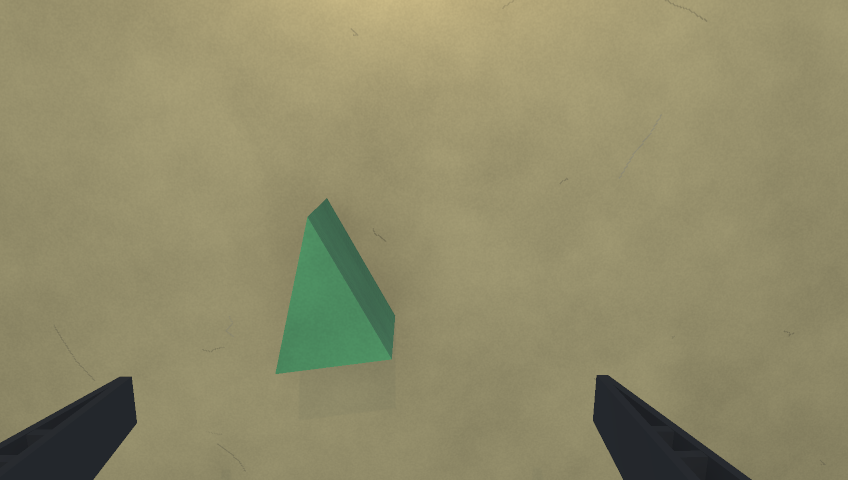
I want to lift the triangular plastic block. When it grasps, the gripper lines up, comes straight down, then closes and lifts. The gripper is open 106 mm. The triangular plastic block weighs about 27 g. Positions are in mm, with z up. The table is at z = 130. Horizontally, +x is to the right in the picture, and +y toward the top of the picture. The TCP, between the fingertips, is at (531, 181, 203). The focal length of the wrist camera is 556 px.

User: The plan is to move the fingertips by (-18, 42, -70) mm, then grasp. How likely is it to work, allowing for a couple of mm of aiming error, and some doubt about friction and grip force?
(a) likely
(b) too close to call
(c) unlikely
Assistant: b

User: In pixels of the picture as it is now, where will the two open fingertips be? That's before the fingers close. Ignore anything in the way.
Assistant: (168, 180) and (484, 182)

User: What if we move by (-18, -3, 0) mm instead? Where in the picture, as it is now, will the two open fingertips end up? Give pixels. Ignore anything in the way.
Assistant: (58, 414) and (518, 412)

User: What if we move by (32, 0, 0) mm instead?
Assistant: (274, 398) and (729, 396)
